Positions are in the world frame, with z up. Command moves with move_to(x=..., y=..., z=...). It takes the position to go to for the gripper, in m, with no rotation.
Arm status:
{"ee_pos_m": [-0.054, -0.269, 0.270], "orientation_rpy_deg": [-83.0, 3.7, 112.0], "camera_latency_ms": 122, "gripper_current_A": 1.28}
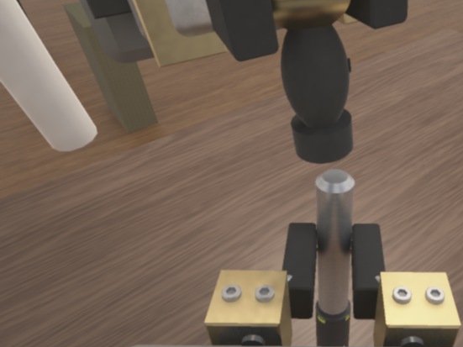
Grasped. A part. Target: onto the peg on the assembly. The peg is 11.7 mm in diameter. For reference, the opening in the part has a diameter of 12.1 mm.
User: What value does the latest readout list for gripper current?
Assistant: 1.28 A
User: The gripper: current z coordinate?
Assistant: 0.270 m
